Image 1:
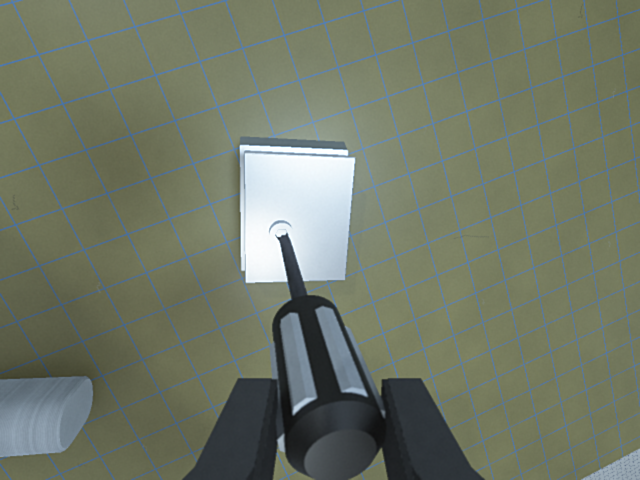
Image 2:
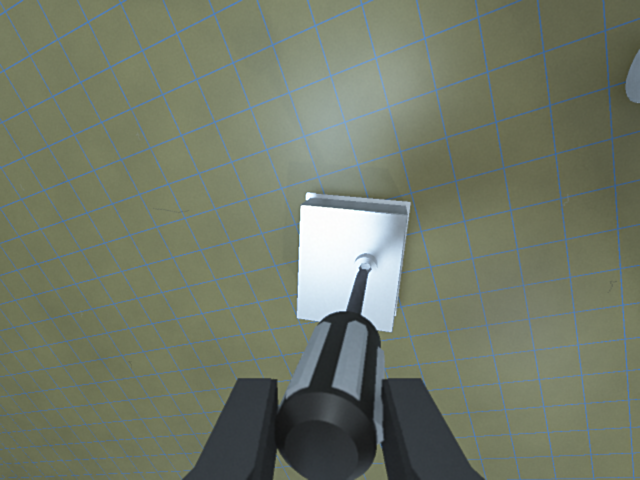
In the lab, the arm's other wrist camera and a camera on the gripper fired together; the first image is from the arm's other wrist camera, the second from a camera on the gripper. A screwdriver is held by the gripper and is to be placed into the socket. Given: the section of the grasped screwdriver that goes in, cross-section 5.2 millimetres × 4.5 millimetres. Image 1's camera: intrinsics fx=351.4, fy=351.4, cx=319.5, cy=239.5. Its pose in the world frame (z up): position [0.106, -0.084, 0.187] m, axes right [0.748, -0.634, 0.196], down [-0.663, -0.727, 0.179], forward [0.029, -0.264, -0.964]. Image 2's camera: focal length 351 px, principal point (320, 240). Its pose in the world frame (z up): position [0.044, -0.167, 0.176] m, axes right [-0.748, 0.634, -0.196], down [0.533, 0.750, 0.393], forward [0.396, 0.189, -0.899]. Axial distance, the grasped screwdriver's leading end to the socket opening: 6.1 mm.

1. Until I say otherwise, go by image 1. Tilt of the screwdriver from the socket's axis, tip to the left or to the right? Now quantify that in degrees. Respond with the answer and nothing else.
Right, 1°
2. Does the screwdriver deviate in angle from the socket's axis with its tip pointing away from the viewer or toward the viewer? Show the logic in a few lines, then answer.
If it were straight, the screwdriver would be seen about 18° from end-on
It's seen about 22° from end-on
Its tail end leans 22 - 18 = 4° away from the viewer, so its tip points toward the viewer
Answer: Toward
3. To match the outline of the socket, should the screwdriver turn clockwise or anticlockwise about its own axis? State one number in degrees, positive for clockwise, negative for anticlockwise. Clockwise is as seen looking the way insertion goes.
3
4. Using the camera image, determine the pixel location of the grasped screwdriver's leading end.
(284, 239)
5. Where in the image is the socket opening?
(281, 235)
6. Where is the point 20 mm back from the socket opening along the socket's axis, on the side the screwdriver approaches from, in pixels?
(286, 249)
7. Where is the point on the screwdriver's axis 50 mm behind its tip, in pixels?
(300, 299)
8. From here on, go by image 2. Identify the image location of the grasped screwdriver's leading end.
(362, 273)
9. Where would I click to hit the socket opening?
(364, 268)
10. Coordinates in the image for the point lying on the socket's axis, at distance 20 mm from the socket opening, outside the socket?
(361, 286)
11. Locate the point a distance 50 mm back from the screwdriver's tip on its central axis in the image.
(351, 321)
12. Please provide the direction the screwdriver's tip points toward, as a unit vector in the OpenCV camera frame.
[0.19, -0.21, 0.96]
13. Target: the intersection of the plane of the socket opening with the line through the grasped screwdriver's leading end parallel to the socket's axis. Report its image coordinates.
(363, 268)
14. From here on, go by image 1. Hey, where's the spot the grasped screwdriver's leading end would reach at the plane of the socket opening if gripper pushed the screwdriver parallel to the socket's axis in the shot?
(283, 235)
